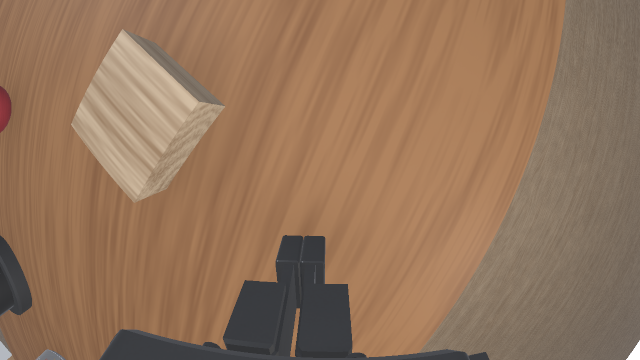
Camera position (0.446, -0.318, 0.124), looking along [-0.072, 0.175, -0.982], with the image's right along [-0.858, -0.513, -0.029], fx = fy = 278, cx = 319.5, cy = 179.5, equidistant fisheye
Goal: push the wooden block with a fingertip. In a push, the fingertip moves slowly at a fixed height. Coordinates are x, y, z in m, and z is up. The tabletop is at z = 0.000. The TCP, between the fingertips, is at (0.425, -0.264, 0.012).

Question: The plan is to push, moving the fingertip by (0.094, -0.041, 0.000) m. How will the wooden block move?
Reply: It slides, and turns counterclockwise by about 45° (seen from above).

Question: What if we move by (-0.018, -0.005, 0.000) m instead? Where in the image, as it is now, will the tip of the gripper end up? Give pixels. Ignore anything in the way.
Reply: (345, 270)

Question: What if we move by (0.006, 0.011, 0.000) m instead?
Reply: (281, 270)

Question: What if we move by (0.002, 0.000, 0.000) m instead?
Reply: (301, 257)

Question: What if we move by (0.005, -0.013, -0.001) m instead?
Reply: (308, 230)
